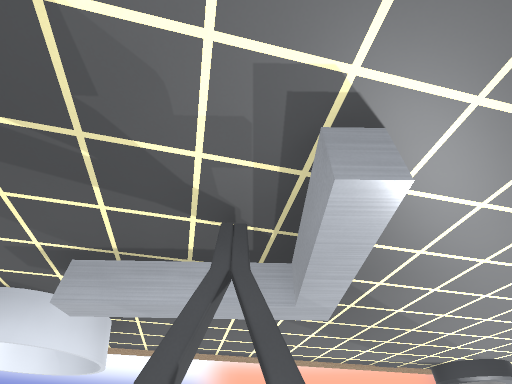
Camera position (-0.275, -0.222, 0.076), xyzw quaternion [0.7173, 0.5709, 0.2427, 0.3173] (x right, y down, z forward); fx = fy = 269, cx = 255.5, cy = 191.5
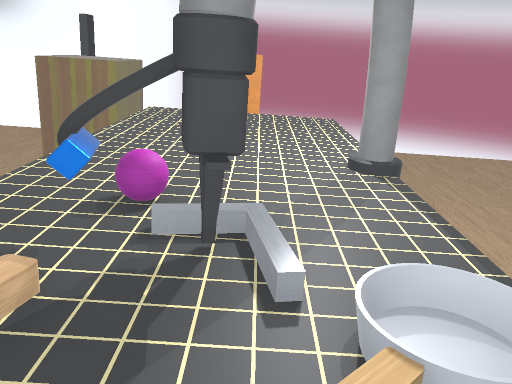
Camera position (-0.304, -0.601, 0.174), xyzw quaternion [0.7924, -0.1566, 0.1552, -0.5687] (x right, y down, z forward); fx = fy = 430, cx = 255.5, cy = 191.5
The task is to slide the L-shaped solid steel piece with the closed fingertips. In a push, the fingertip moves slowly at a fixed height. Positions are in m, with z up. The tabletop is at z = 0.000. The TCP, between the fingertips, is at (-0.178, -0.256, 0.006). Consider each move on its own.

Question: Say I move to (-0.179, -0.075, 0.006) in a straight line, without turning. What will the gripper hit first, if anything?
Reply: The L-shaped solid steel piece

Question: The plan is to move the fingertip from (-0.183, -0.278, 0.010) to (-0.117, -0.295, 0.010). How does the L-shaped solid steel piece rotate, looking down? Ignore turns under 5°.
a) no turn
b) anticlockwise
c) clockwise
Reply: b

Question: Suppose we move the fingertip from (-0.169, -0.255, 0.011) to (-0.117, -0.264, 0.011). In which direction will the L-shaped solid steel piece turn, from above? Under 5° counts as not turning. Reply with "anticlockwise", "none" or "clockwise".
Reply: none

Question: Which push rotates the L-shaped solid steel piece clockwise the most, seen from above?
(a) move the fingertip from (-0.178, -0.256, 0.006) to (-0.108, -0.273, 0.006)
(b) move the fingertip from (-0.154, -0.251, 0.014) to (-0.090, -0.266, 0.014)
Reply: (b)

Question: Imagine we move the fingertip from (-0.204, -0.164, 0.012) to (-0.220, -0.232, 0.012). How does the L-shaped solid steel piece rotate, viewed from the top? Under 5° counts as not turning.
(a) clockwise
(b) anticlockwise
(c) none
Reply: b

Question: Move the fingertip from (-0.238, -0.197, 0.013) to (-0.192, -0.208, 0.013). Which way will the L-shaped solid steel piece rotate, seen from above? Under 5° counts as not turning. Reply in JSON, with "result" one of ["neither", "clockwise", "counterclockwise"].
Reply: {"result": "clockwise"}

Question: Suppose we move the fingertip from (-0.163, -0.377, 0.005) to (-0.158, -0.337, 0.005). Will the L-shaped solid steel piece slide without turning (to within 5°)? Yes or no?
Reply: Yes

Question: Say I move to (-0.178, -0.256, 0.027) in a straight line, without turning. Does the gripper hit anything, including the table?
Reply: No

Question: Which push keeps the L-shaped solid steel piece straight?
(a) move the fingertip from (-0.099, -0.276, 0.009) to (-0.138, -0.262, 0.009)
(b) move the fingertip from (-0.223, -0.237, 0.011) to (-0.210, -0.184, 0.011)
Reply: (a)

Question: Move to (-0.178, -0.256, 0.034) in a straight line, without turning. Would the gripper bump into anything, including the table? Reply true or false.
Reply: false
